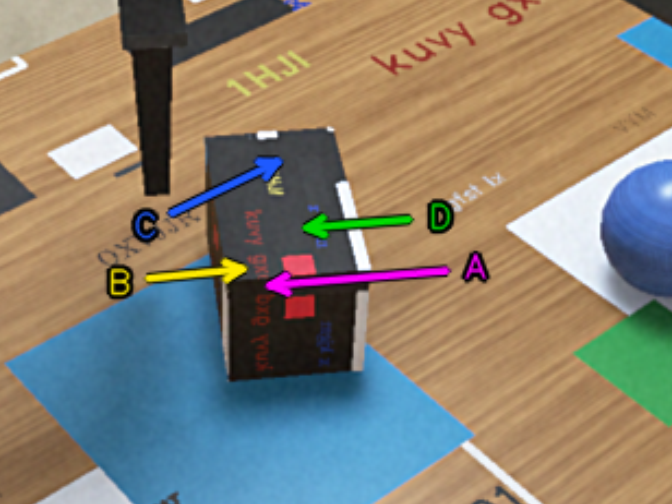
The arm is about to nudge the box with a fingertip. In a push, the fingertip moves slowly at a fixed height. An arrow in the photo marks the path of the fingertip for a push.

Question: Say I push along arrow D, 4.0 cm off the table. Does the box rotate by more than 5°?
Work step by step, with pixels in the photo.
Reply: The push goes from (408, 219) to (306, 227).
In the photo, it goes mostly left.
The center of mass is at (282, 251). Projected to the push's height, it's at (282, 228).
The push's line passes through the center of mass.
Pushing left, through the center of mass, slides it with almost no turn.
Answer: No.
